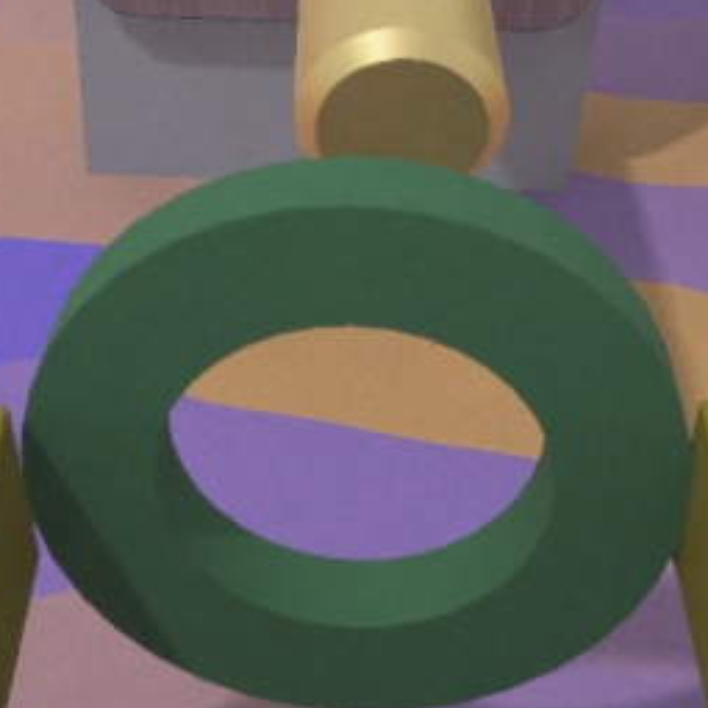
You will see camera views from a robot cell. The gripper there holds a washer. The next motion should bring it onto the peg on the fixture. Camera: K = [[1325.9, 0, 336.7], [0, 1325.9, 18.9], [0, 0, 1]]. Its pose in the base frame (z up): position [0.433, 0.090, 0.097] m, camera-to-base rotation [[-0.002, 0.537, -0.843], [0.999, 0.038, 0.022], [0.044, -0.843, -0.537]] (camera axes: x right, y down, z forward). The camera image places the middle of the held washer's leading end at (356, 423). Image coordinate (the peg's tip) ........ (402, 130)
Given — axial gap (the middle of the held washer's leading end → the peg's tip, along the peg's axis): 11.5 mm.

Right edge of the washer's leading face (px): (675, 423)
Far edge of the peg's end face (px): (403, 198)
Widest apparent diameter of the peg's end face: 175 px
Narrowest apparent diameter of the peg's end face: 139 px
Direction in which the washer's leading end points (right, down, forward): [0.05, -0.43, 0.90]
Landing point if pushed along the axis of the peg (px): (354, 270)
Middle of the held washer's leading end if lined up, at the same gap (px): (411, 275)
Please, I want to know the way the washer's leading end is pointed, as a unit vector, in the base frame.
[-0.99, 0.05, -0.12]
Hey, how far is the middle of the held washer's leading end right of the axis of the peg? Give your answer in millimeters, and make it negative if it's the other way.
-3.0
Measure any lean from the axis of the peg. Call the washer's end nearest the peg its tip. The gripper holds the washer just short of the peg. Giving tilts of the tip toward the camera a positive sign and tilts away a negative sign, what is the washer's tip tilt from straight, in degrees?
-7°
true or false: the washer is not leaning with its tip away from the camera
false
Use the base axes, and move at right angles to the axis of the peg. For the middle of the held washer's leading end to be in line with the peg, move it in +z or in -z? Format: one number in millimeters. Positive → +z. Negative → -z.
10.5
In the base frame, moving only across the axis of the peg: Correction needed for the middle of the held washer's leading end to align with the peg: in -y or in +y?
+y
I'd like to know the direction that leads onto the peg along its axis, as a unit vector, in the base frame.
[-1.00, 0.00, 0.00]
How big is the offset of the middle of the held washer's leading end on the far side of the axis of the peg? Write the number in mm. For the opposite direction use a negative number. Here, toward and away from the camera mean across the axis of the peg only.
10.3
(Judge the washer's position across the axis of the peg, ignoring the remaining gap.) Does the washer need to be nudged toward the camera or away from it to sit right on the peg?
Toward it
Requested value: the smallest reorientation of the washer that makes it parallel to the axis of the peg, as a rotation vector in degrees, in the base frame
[0, 7, 3]
